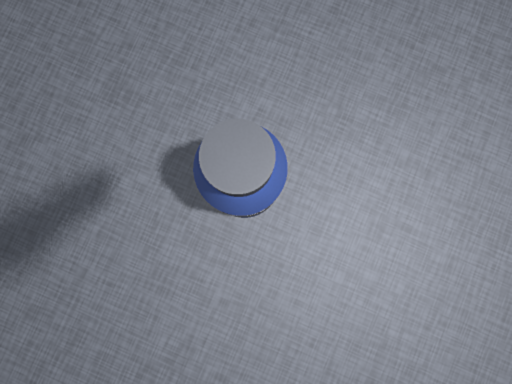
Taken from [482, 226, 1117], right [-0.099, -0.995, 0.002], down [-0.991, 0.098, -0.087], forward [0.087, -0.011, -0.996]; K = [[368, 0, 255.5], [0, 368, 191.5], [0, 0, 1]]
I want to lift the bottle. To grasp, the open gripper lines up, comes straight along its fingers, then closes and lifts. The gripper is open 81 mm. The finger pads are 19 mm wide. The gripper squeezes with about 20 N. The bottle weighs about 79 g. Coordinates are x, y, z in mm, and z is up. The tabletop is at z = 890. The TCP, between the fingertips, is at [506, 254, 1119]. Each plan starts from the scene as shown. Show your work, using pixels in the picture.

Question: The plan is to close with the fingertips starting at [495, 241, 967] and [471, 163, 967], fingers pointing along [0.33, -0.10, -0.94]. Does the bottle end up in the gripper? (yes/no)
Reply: Open fingertips: [215, 195] and [411, 235]
Their height above the table: 77 mm
Way in: a finger hits the bottle at [212, 184].
Answer: no

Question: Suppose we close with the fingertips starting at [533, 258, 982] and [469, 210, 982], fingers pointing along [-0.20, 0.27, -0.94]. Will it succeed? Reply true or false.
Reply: Open fingertips: [156, 96] and [302, 256]
Their height above the table: 92 mm
Way in: clear.
The fingers overlap it by 7 mm from their tips.
Width at the pads: 27 mm
Once gripped, the pads press on it head-on.
Weight: about 79 g
Center of mass: [242, 175]
The pads can hold that.
Answer: true
